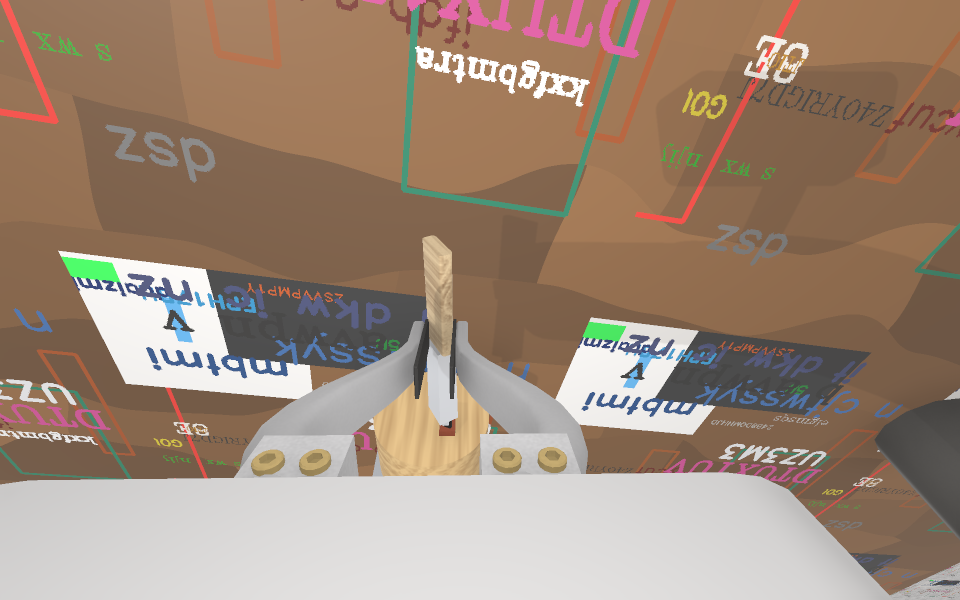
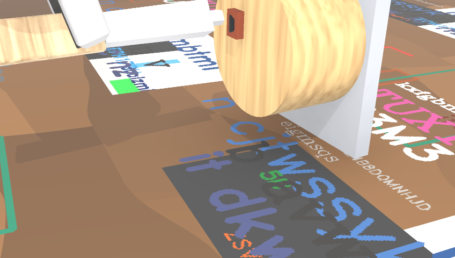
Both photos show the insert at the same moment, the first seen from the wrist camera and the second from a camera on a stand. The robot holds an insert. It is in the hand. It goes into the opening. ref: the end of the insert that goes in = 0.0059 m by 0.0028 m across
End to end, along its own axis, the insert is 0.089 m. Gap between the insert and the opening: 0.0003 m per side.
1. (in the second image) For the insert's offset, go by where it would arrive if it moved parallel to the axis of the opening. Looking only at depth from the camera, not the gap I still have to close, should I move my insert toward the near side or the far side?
Toward the far side.

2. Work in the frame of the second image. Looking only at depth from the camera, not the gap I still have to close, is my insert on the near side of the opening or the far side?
It's on the near side.

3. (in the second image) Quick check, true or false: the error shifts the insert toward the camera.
True

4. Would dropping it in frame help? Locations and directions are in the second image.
Yes

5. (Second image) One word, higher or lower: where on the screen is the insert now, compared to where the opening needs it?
higher

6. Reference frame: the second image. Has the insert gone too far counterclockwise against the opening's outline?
Yes

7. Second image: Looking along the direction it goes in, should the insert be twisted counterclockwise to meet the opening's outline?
No.
